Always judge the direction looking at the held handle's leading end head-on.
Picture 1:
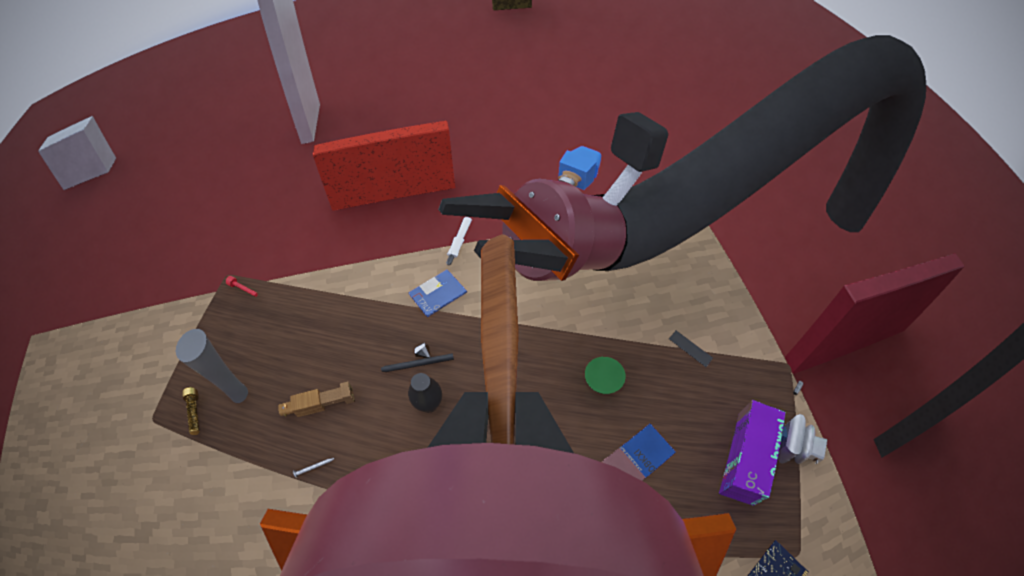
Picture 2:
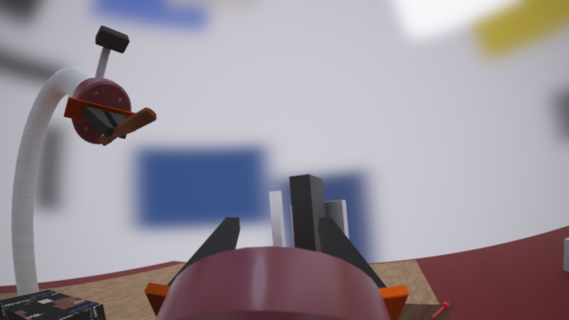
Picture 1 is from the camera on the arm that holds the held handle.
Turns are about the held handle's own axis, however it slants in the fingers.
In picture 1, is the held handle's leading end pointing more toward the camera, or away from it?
away
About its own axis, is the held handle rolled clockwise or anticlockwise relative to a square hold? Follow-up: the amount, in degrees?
clockwise, 29°
